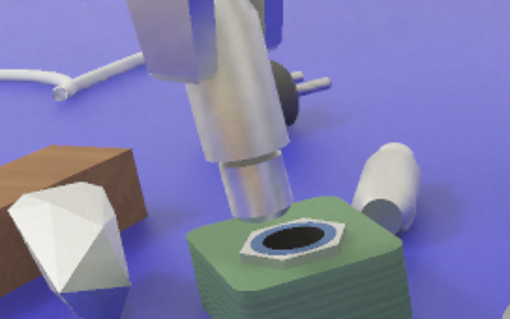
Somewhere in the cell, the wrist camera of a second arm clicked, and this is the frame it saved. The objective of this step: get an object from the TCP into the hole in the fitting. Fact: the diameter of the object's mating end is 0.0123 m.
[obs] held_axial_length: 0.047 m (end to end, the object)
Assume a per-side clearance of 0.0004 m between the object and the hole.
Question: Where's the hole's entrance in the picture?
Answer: (293, 238)
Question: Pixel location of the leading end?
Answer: (265, 215)
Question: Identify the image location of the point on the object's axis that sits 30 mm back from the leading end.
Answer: (226, 69)
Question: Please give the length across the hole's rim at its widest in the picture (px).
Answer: 63 px
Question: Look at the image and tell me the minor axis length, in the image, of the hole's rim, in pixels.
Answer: 21 px
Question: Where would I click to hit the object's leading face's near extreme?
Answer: (265, 221)
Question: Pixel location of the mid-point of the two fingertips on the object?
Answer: (220, 64)
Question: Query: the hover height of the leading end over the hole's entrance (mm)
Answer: 9.0 mm
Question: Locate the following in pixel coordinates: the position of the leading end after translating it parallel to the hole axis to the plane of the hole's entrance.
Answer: (273, 256)
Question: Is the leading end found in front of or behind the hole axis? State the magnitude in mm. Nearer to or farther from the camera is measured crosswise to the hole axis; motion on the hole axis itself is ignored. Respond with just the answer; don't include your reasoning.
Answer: in front, 8.6 mm
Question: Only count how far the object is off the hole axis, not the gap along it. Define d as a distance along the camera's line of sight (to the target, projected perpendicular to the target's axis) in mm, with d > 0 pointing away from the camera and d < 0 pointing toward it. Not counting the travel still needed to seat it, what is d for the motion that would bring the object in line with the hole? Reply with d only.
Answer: 8.6
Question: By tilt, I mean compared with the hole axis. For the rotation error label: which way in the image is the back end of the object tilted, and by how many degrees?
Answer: Left, 3.5°
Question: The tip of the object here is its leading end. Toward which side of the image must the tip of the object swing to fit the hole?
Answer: Left
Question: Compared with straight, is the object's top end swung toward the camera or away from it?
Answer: The top end is swung away from the camera.
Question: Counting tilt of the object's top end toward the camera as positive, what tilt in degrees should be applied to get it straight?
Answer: 3.5°
